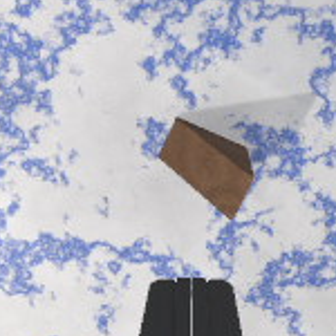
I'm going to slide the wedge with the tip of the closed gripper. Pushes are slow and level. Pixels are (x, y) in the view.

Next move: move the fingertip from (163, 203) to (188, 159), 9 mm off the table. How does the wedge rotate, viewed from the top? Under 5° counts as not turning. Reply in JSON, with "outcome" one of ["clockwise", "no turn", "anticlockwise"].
{"outcome": "clockwise"}
